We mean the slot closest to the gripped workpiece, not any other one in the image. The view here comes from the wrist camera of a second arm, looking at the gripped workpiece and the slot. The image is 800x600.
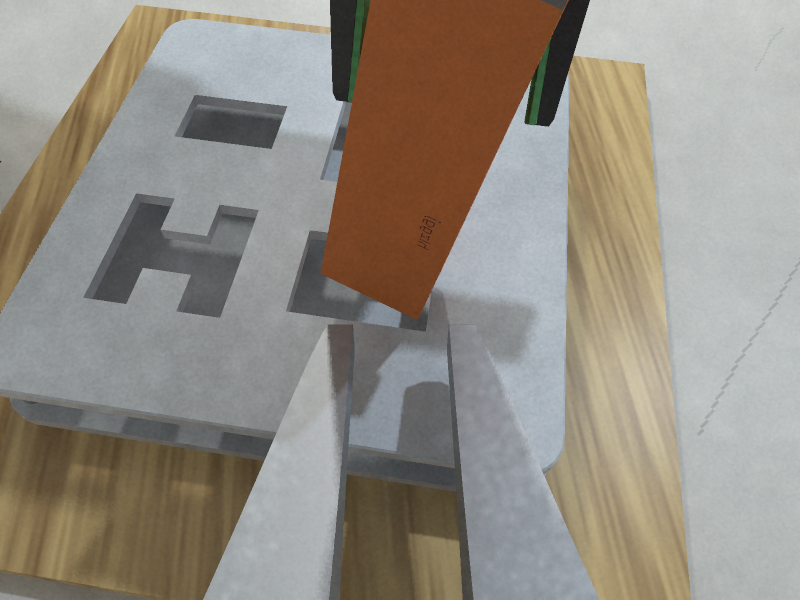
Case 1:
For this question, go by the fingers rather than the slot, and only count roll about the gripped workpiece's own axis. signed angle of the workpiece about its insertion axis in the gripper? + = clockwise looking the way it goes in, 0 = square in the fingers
+14°

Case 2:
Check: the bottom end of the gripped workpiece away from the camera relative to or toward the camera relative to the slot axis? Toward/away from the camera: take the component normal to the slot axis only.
toward

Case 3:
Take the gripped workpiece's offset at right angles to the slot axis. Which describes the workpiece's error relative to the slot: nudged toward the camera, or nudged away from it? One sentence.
It's nudged toward the camera.

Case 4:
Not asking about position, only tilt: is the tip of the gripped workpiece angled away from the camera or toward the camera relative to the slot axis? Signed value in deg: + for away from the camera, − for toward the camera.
1

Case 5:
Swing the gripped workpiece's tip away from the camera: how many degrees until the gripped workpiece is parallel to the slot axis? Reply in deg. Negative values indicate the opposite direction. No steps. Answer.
-1

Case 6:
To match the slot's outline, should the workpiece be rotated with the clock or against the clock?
against

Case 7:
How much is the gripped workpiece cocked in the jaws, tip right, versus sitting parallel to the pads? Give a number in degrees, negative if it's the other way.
-10

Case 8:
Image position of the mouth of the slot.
[364, 278]

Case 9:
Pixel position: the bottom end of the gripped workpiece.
[382, 273]

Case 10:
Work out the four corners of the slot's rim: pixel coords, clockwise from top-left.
[309, 230], [438, 247], [425, 331], [285, 311]

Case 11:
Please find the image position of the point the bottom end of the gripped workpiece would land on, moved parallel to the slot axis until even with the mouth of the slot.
[382, 283]

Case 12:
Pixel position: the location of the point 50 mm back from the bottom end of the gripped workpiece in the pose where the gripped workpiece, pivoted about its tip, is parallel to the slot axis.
[382, 61]

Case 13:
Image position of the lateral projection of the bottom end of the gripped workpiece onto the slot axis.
[364, 269]

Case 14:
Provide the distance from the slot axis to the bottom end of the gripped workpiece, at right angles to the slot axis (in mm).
3.7 mm

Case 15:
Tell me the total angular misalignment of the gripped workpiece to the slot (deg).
11°
